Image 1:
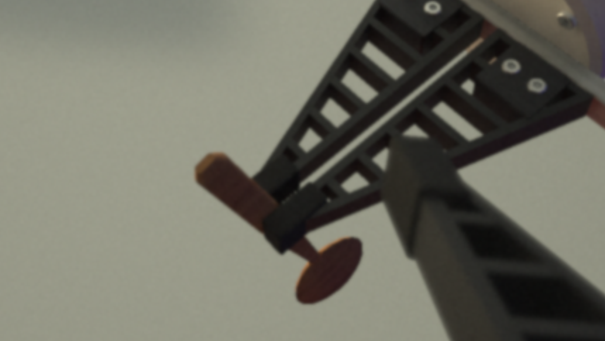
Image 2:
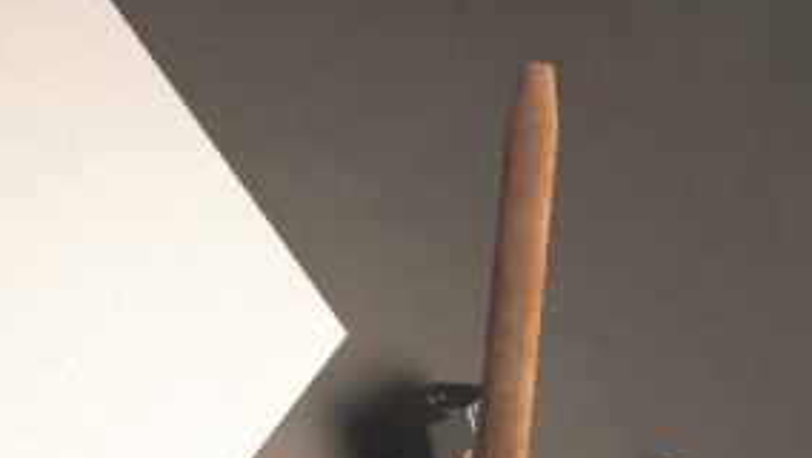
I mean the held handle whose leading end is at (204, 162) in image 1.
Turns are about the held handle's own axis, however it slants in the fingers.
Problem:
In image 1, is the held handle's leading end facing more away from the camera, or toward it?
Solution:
toward
